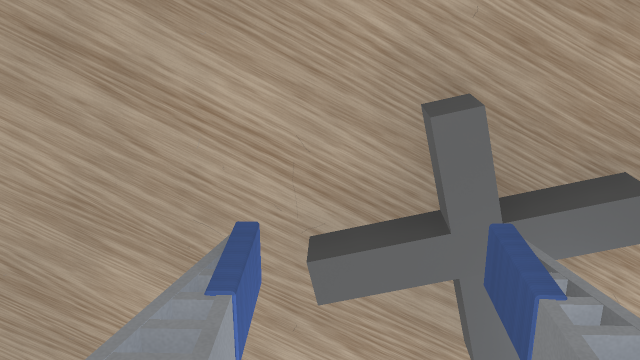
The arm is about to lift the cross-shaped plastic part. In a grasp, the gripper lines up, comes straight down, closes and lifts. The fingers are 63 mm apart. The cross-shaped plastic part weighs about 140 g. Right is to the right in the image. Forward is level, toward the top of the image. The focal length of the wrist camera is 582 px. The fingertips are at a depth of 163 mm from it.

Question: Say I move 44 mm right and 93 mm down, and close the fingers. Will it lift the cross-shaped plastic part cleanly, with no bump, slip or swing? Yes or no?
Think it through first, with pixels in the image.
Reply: Open fingertips: (390, 161) and (538, 162)
Their height above the table: 15 mm
Way in: clear.
The fingers overlap it by 14 mm from their tips.
Width at the pads: 25 mm
Once gripped, the pads press on it head-on.
Weight: about 140 g
Center of mass: (473, 238), 36 mm horizontally from the middle of where it's gripped
The pads can hold that.
Answer: Yes
